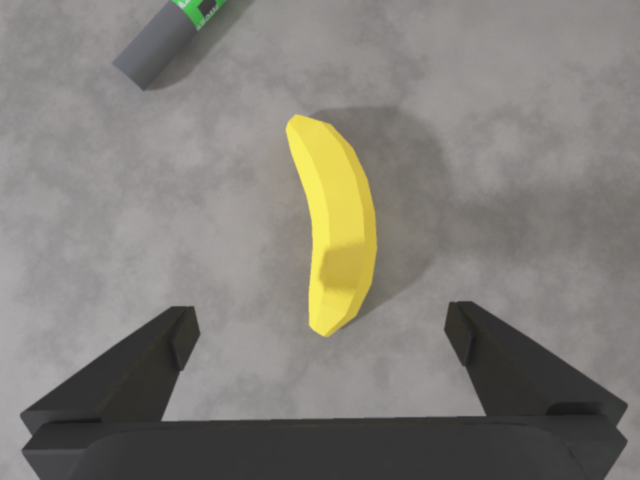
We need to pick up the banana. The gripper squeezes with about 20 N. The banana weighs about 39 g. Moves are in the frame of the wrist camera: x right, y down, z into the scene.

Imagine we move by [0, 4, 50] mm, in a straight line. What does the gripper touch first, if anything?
The table
